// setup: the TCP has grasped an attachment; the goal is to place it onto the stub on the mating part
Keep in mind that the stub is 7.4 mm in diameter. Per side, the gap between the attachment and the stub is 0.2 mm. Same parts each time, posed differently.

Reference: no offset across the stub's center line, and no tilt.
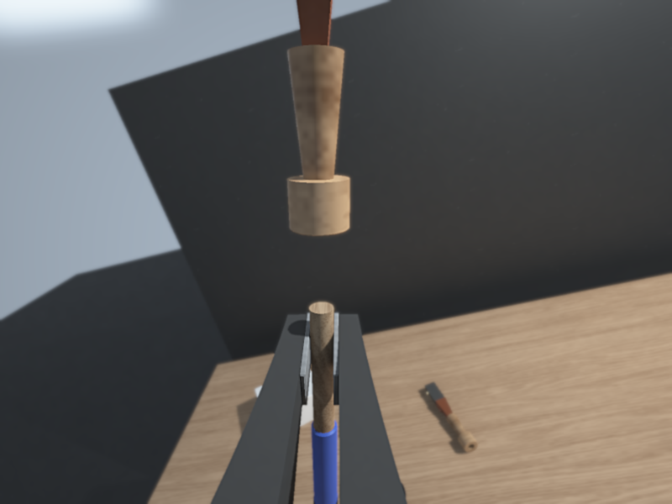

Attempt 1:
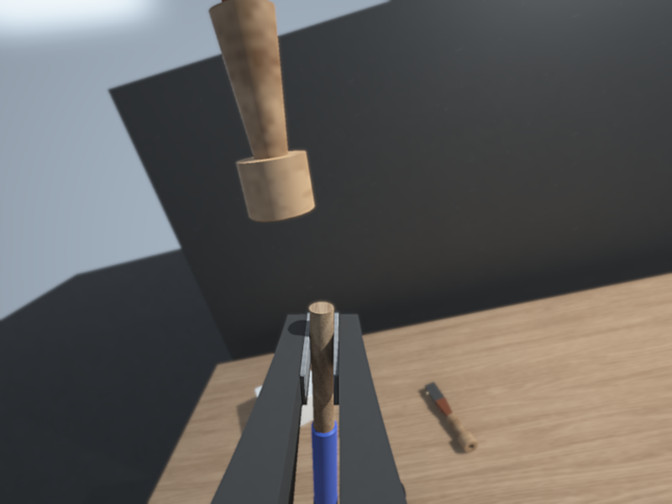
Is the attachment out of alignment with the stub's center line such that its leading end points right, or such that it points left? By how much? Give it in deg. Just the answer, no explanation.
8 deg right
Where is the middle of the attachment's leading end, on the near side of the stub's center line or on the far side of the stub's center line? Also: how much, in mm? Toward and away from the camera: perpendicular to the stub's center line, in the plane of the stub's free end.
6.1 mm to the near side
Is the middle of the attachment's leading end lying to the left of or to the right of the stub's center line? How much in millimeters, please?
9.6 mm left
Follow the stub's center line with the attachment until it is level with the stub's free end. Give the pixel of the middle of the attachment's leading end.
(288, 319)
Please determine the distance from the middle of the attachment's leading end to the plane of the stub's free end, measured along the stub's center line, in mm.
31.0

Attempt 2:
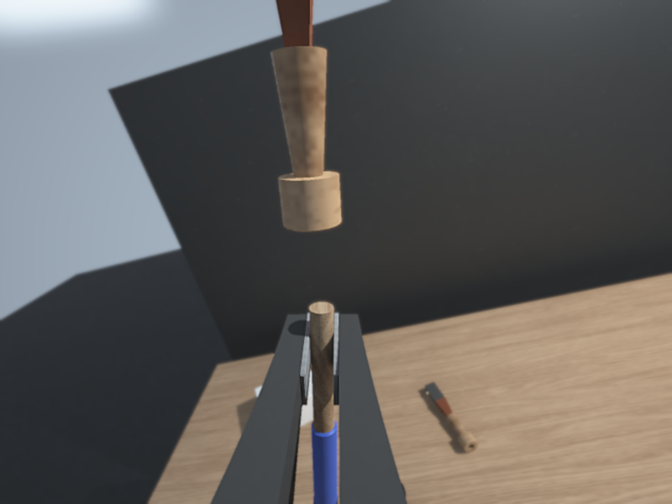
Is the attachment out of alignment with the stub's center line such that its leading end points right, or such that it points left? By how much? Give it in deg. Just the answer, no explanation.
3 deg right
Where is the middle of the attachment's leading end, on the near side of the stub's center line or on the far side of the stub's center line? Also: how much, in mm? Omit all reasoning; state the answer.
3.2 mm to the far side
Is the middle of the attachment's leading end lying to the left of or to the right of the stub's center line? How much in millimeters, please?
2.0 mm left
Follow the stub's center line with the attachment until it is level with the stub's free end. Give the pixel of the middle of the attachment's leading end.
(314, 302)
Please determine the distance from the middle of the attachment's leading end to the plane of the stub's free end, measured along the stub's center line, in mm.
25.2

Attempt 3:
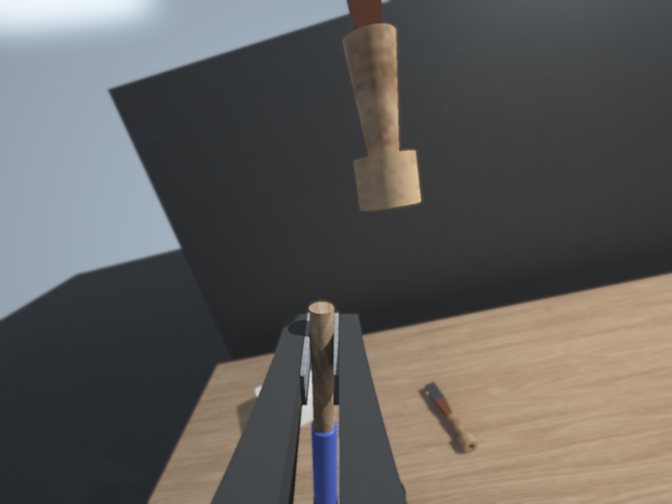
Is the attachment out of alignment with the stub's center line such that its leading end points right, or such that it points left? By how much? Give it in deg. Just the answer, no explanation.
9 deg right
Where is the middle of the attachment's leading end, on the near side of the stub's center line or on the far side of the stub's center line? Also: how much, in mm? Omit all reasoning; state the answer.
2.0 mm to the far side
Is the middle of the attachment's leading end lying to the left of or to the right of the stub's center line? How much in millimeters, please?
19.2 mm right
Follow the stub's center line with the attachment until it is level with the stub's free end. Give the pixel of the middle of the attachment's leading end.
(385, 305)
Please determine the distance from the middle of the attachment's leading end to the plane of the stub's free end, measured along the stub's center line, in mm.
30.4

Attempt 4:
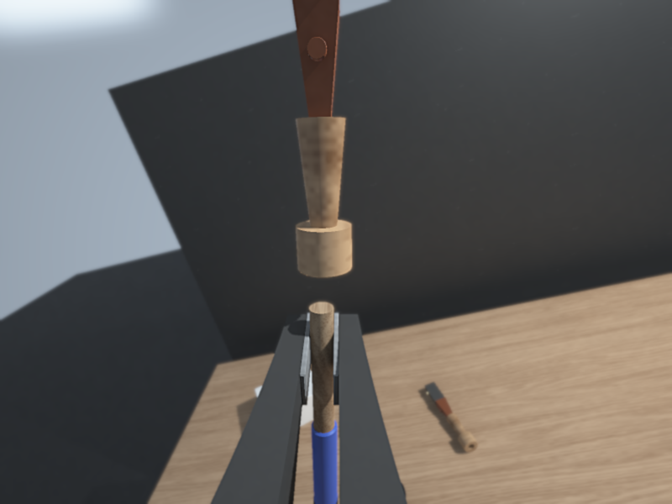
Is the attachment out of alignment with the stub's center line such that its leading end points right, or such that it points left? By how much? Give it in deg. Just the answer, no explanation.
1 deg right
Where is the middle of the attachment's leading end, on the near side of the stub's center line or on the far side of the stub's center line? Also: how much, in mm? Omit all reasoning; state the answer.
5.7 mm to the far side
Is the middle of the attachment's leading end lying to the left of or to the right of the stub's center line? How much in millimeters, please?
1.3 mm right
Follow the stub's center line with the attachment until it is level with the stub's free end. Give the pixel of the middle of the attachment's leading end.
(325, 298)
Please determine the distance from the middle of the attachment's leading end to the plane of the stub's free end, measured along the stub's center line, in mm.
10.5

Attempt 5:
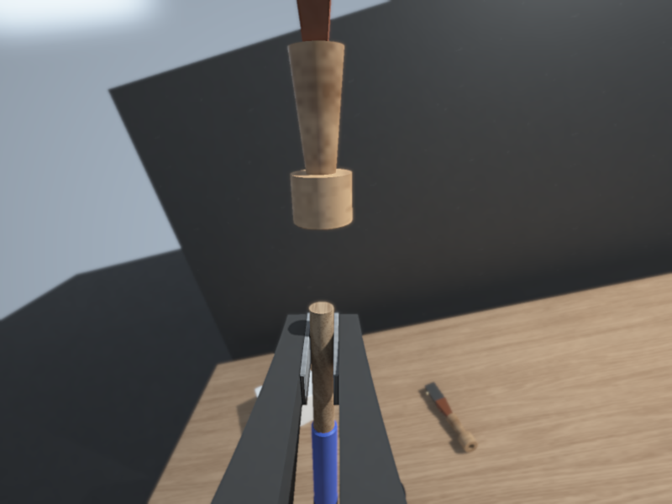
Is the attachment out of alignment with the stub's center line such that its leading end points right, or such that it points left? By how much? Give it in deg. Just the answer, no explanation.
1 deg right
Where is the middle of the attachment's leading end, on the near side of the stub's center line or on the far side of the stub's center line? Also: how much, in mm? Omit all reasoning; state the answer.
2.3 mm to the far side
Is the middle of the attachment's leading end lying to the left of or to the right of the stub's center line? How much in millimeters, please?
1.0 mm right
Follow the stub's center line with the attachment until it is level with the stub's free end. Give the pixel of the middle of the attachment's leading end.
(324, 303)
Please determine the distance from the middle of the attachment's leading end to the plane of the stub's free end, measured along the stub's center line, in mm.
26.0

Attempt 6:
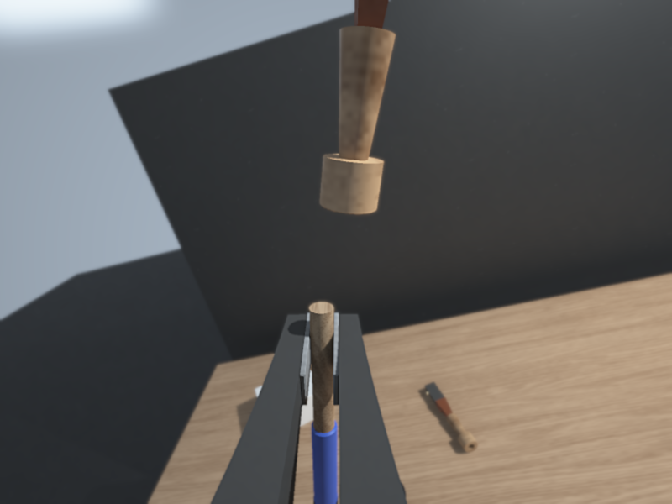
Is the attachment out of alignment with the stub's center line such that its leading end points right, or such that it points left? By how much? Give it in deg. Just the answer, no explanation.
6 deg left
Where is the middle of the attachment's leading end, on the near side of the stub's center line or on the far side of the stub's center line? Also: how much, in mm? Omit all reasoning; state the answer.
5.5 mm to the far side
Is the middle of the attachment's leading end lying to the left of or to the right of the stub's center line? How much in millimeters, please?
8.0 mm right
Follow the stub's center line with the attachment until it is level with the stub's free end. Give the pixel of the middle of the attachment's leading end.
(347, 298)
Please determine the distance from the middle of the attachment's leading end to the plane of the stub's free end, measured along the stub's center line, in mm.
29.6

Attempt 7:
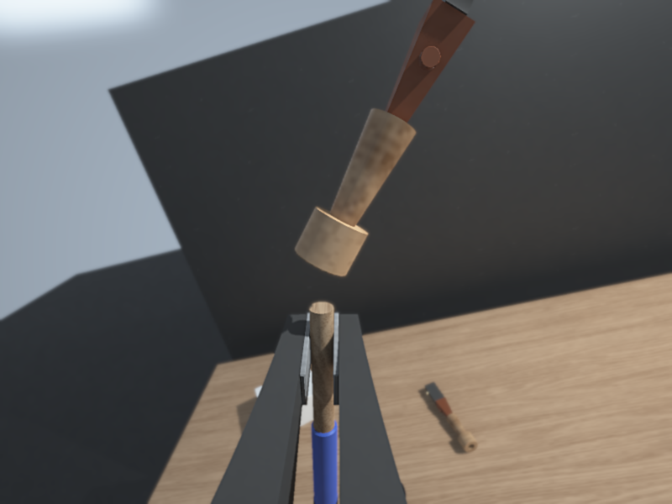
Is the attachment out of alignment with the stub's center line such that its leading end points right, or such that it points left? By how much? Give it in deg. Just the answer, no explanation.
28 deg left
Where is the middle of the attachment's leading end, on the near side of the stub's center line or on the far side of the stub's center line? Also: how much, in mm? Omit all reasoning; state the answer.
0.0 mm
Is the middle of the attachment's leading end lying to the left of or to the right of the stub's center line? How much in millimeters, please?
0.0 mm
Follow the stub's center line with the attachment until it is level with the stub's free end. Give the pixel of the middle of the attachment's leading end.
(321, 307)
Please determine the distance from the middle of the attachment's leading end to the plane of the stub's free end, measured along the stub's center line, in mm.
14.7
